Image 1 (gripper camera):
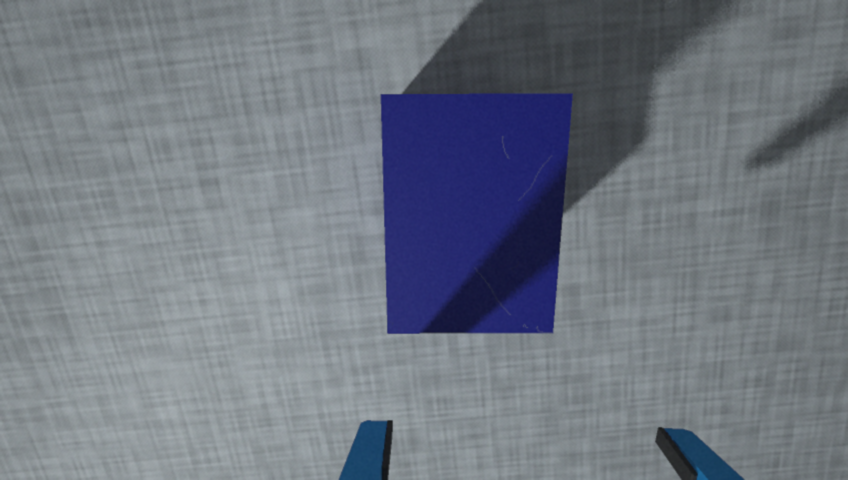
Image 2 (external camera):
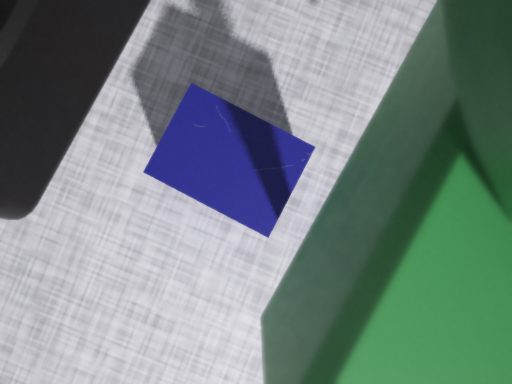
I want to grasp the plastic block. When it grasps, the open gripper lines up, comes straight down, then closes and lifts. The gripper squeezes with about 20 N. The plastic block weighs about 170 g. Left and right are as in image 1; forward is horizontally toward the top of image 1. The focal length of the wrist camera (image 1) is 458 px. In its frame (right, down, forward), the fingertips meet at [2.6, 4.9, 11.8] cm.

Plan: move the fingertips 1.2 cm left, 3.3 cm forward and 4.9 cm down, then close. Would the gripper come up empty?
No.

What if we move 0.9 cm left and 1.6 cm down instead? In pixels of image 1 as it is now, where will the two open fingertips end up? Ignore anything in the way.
[365, 389] and [597, 395]

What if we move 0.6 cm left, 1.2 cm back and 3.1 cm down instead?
[381, 394] and [587, 400]

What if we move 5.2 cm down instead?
[402, 332] and [587, 337]

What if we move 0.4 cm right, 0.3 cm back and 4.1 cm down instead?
[413, 354] and [609, 360]

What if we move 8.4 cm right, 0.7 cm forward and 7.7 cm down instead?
[606, 289] and [769, 294]

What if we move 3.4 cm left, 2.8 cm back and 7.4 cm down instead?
[325, 368] and [484, 373]

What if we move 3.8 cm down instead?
[400, 351] and [601, 357]
